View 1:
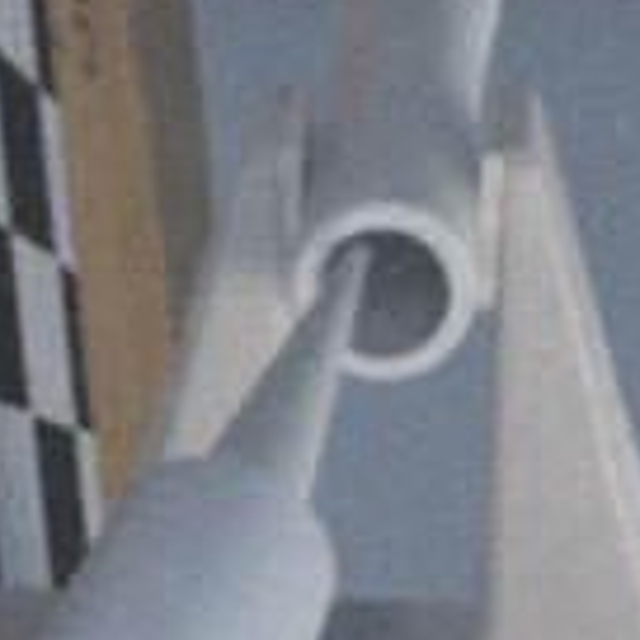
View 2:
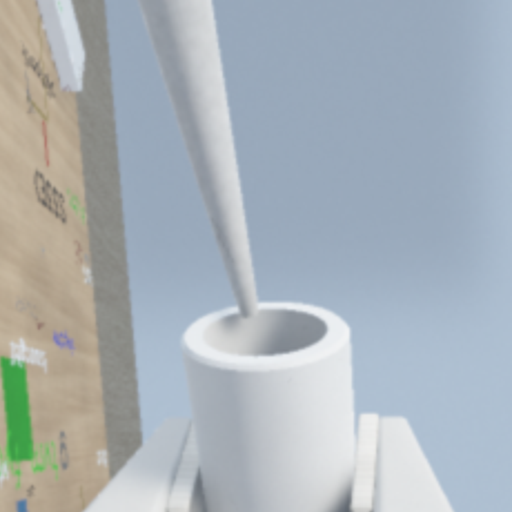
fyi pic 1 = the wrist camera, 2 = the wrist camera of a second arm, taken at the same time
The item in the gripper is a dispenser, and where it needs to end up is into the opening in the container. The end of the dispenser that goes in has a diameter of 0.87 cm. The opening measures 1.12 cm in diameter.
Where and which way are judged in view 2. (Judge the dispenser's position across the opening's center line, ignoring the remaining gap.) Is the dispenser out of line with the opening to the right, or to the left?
left
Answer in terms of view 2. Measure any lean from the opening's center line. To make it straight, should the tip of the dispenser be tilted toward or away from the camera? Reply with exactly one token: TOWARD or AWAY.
AWAY
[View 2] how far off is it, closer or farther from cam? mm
farther, 3.7 mm
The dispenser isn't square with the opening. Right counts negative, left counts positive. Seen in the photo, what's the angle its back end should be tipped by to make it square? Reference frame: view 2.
-7°
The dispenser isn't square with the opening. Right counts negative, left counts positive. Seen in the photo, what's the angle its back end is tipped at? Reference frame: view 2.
7°
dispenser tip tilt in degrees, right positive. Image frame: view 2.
7
